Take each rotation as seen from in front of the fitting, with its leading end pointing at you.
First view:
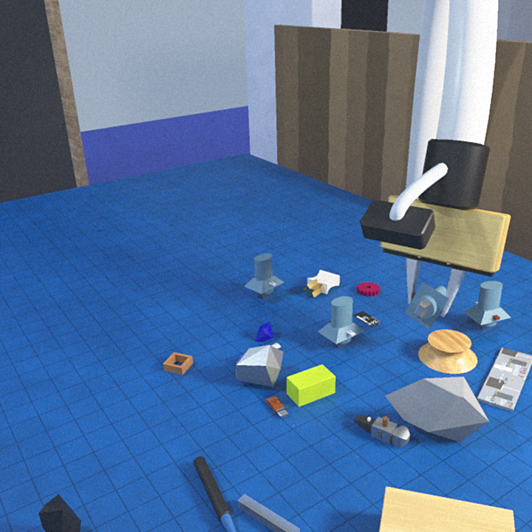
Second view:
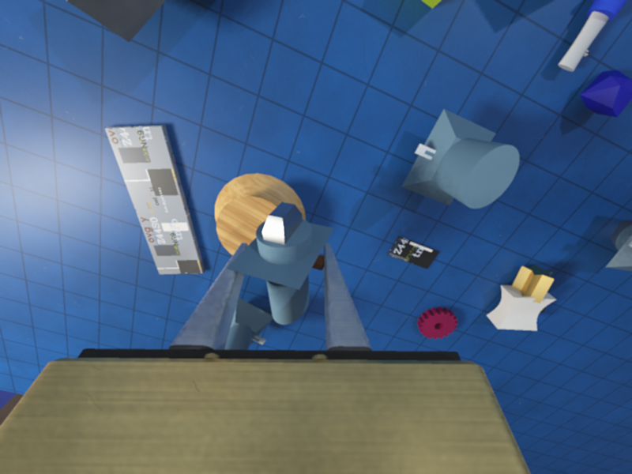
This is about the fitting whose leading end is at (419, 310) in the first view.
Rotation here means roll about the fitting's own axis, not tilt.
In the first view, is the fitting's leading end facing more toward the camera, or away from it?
toward
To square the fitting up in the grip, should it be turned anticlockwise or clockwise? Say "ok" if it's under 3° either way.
anticlockwise
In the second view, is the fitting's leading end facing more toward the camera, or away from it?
toward
